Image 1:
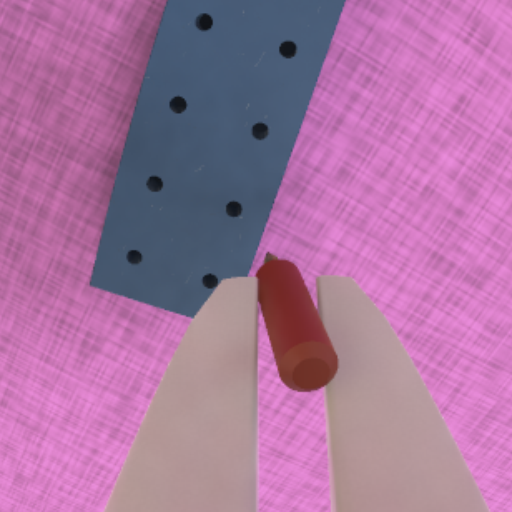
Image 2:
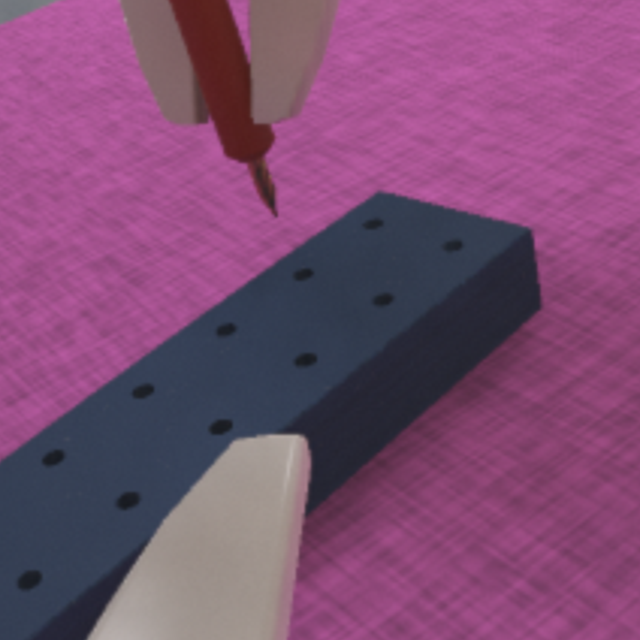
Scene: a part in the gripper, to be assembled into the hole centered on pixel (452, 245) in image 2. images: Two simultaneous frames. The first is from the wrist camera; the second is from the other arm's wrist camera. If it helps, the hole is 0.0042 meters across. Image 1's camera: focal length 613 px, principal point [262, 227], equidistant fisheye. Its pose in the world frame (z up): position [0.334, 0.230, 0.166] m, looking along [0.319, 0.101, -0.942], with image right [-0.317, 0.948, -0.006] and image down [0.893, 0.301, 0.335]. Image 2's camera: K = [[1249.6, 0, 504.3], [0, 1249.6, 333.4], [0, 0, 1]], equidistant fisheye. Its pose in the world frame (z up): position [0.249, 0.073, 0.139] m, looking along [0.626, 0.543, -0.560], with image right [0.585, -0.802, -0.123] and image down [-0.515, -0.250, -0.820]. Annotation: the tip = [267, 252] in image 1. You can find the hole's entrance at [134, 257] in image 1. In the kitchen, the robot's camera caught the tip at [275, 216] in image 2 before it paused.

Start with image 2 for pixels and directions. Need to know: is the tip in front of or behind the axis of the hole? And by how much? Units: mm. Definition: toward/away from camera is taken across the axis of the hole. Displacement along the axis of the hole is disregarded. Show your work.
Image 2: tip at [275, 216], hole at [452, 245]
Image 1: tip at [267, 252], hole at [134, 257]
Let g be the gap along the axis, d the offset away from image 2's camera, and s the offset to the right in image 2
s ≈ -32.9 mm
In image 2 it looks 11.7 mm out along the axis: 0.87 g + 0.49 d + 0.04 s = 11.7
In image 1 it looks 28.2 mm across the axis (right is positive): 0.86 d - 0.52 s = 28.2
Solving: g = 7.7 mm, d = 12.9 mm
Answer: 12.9 mm behind

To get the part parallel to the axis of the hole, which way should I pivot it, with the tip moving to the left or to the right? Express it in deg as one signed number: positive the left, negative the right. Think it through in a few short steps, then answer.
Tip at [275, 216]
30 mm back along its center line: [226, 79]
If it were straight, that would be at [243, 79]
The difference has a component of 17.4 px to the left
At about 5.25 px/mm, that's 17.4 / 5.25 = 3.3 mm
Its tail end leans asin(3.3 / 30) = 6° that way, so its tip points to the right
Answer: 6

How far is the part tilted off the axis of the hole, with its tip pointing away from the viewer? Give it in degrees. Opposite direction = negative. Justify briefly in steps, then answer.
If it were straight, the part would be seen about 63° from end-on
It's seen about 69° from end-on
Its tail end leans 69 - 63 = 6° away from the viewer, so its tip points toward the viewer
Answer: -6
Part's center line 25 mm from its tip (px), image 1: [284, 299]
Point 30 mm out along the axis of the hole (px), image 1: [107, 309]
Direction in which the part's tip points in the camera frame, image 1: [-0.13, -0.35, 0.93]
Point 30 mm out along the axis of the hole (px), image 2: [429, 105]
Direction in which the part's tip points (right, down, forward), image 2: [0.25, 0.83, 0.49]
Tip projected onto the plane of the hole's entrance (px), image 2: [283, 249]
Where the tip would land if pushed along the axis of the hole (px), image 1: [267, 241]

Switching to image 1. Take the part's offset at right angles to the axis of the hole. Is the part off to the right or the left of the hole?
It's off to the right.
